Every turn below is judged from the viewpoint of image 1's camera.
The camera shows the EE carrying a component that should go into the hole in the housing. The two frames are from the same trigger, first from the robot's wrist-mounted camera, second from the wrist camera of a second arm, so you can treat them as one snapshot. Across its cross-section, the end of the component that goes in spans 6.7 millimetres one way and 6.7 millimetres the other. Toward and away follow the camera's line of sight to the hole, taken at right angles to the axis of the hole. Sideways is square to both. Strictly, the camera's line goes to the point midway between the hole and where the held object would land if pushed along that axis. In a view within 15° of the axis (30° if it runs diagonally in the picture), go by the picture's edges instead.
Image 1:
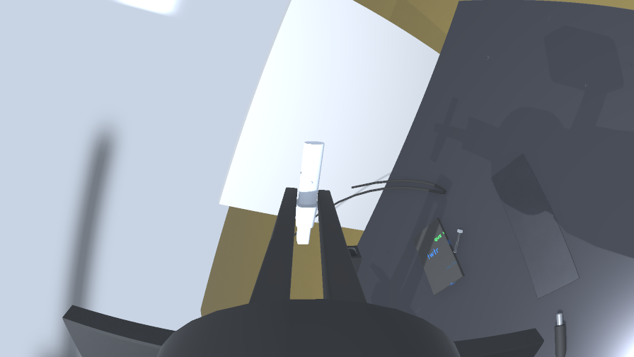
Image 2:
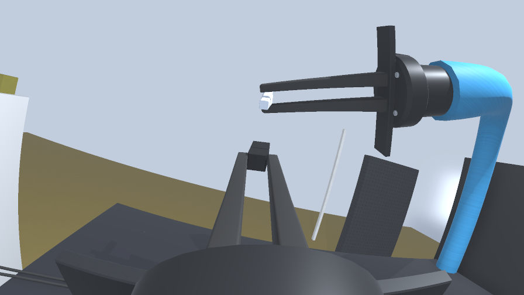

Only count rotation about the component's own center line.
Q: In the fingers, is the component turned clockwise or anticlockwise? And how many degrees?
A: anticlockwise, 9.6°
